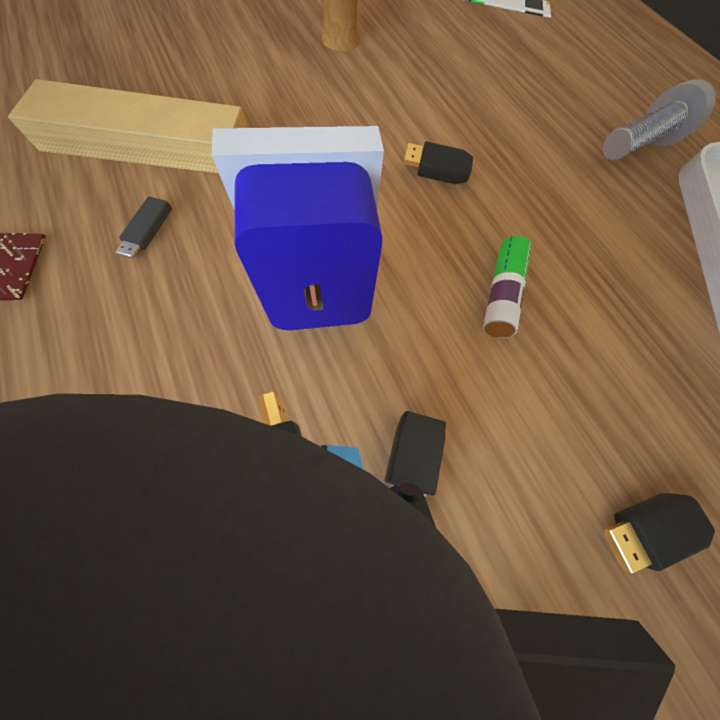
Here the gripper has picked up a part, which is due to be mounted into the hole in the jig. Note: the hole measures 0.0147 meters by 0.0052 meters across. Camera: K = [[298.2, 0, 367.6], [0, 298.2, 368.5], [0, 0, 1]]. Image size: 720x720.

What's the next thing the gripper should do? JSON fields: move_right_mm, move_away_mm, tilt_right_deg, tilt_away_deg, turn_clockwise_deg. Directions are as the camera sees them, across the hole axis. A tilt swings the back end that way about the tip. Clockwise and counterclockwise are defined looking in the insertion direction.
{"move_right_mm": 15.0, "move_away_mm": -3.8, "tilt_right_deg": -11, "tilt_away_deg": -4, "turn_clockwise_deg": 0}

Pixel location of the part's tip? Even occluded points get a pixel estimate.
(270,397)

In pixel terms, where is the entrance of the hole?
(313,298)

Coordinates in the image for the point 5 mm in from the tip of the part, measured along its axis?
(274,414)

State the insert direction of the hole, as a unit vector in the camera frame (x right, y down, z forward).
[-0.15, -0.93, 0.32]

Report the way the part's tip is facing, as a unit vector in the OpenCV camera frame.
[-0.32, -0.92, 0.21]

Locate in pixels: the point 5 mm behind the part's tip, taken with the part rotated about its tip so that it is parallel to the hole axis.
(270,414)

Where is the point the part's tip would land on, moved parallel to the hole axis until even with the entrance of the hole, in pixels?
(266,305)
